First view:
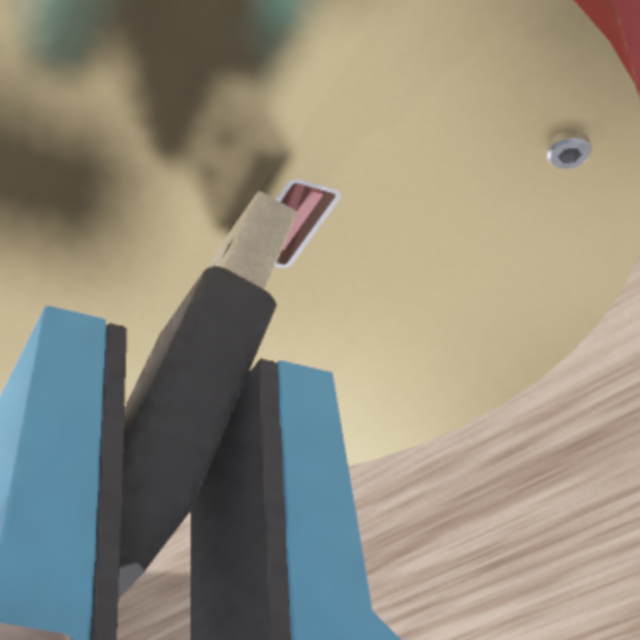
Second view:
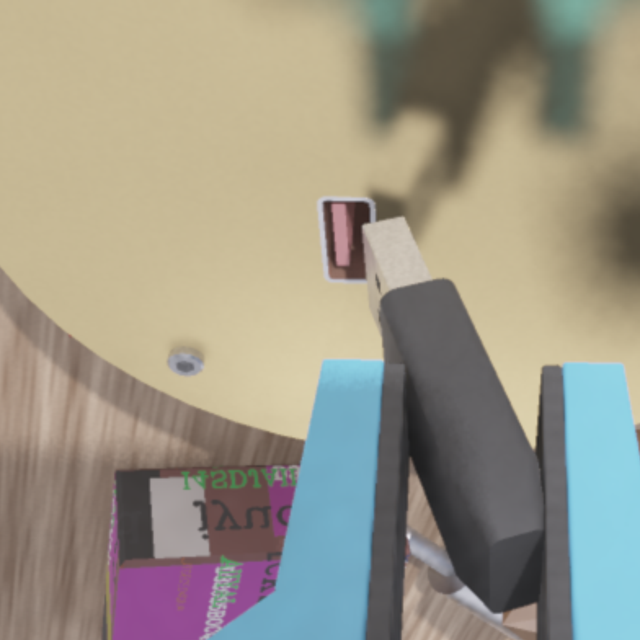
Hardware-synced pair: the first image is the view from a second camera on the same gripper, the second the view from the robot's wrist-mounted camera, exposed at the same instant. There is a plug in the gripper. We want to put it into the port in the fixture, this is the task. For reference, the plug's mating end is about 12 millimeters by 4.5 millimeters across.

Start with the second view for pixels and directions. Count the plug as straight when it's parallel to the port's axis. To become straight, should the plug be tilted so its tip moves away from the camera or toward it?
It should be tilted so its tip moves toward the camera.

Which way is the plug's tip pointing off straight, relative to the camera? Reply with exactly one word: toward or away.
away

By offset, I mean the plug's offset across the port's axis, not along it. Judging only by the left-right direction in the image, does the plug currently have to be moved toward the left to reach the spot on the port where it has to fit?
Yes

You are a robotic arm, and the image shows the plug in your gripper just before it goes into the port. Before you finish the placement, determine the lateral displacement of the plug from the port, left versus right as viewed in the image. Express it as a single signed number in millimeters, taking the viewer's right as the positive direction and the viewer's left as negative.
+4 mm

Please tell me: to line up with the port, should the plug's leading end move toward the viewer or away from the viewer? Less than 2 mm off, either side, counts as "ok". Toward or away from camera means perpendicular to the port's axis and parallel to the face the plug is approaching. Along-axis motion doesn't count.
ok

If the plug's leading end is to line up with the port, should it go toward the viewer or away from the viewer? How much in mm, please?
0 mm

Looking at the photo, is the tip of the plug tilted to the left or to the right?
To the left.
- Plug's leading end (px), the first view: [256, 231]
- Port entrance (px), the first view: [289, 224]
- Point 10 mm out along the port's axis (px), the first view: [293, 300]
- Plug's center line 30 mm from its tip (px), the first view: [150, 464]
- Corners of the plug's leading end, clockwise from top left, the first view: [259, 188], [299, 210], [253, 271], [216, 251]
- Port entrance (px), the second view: [348, 241]
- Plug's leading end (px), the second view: [385, 262]
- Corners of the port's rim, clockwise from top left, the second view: [321, 199], [369, 200], [374, 280], [329, 279]
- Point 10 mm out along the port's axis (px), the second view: [342, 313]
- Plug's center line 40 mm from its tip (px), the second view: [511, 556]
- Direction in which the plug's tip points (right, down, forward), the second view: [-0.33, -0.66, 0.67]
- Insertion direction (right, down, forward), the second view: [0.00, -0.77, 0.63]
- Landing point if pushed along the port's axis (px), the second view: [386, 244]
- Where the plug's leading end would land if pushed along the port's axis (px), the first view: [255, 212]

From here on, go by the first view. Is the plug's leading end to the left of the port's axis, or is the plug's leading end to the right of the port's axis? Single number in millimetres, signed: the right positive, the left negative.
-3

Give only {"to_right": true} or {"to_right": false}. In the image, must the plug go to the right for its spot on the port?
{"to_right": true}
